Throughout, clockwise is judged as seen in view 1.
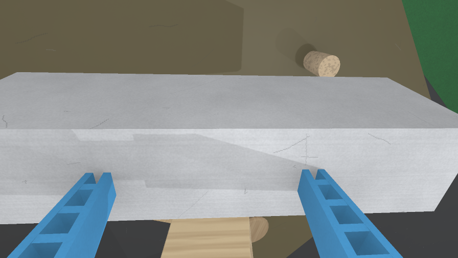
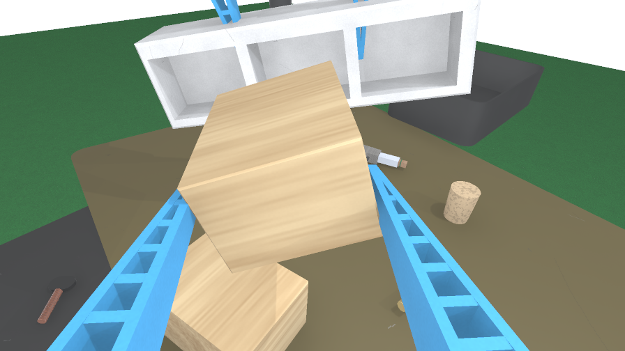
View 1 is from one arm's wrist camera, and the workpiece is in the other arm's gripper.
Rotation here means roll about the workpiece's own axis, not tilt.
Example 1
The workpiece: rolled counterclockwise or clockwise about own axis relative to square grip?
Clockwise
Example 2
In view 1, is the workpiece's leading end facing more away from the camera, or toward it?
Toward
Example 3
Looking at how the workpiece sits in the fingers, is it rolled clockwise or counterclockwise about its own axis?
Clockwise
